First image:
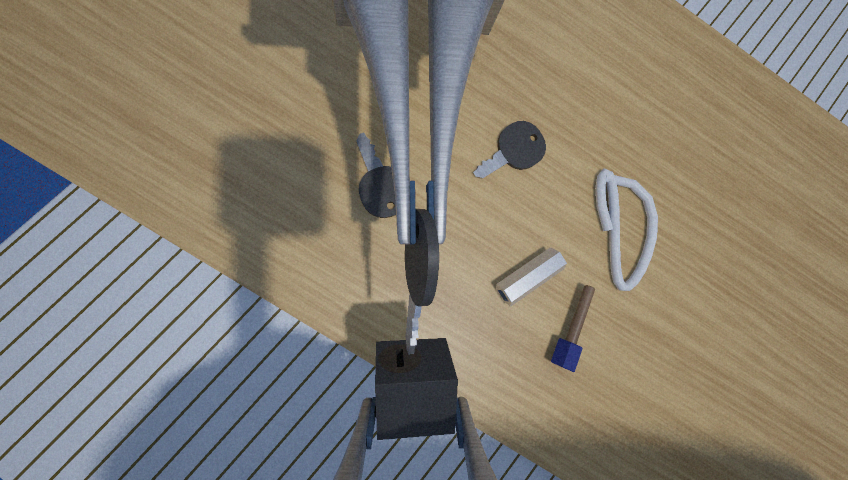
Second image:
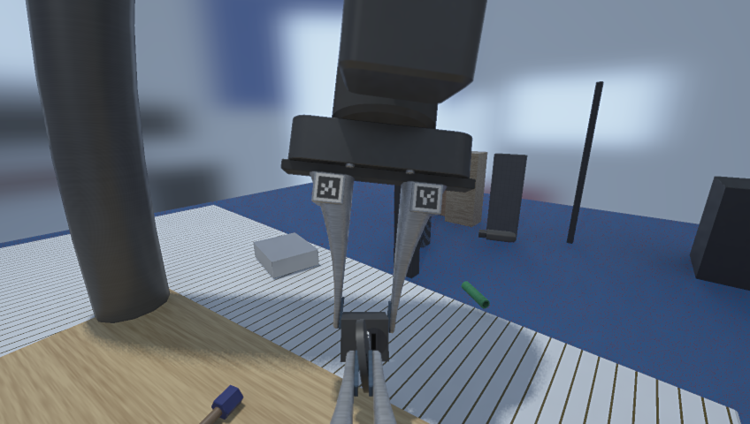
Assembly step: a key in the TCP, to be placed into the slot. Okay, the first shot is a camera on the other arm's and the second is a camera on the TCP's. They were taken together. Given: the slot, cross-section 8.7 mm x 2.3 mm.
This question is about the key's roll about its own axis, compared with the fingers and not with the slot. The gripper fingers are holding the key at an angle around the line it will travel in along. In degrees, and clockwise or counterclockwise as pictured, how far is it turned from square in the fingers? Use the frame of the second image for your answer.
8 degrees, counterclockwise
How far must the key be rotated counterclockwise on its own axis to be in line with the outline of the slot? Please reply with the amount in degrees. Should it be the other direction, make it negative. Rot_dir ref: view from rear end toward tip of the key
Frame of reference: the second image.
-8
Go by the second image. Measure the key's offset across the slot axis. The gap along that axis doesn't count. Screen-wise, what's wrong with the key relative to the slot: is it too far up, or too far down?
It's too far up on the screen.
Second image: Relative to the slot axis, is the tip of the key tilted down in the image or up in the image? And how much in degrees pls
2 deg down
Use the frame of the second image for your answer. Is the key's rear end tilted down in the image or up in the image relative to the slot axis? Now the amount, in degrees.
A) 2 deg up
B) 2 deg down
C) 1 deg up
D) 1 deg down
A
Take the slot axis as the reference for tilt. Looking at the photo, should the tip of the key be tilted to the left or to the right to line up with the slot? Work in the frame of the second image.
To the left.
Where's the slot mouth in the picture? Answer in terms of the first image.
(399, 357)
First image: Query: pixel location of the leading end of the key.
(410, 351)
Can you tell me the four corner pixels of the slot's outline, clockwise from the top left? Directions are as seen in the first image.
(395, 349), (402, 349), (404, 366), (396, 367)
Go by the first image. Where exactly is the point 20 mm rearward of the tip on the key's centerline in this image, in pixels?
(415, 296)
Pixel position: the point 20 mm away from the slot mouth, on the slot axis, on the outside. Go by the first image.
(399, 304)
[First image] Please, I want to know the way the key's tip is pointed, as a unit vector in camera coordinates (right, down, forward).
[-0.09, 0.93, 0.37]
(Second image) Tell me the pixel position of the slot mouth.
(373, 342)
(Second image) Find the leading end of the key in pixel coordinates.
(368, 336)
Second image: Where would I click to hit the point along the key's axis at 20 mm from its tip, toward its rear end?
(366, 346)
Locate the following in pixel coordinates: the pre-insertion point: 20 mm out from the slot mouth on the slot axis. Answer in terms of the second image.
(375, 353)
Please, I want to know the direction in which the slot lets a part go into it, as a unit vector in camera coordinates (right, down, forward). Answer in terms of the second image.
[-0.05, 0.15, 0.99]
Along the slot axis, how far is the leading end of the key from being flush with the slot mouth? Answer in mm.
5.4 mm
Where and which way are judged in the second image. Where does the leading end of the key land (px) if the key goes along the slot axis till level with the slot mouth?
(367, 334)
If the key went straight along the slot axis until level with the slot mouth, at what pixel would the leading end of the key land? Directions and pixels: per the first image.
(410, 365)
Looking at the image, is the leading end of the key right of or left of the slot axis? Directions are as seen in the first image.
right
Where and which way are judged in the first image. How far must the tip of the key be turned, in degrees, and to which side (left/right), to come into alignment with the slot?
4 degrees, right
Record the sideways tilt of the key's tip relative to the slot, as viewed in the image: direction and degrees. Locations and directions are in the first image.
Left, 4°
